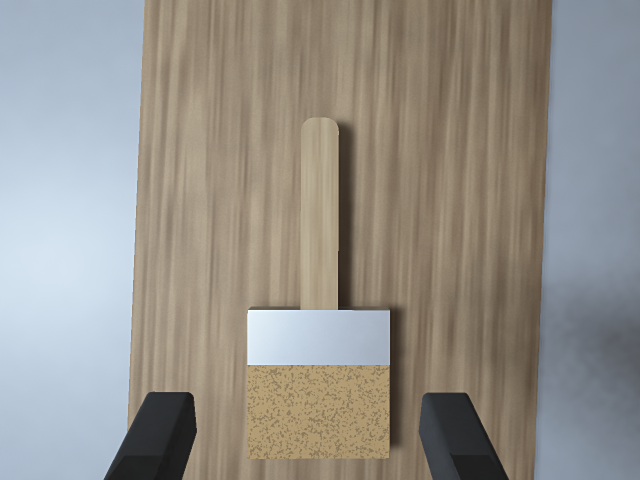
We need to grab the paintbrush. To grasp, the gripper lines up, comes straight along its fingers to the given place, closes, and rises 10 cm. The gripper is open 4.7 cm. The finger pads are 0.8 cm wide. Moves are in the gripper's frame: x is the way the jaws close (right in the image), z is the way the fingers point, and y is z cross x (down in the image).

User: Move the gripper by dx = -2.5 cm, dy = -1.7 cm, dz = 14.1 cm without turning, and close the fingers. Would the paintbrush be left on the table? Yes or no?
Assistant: Yes
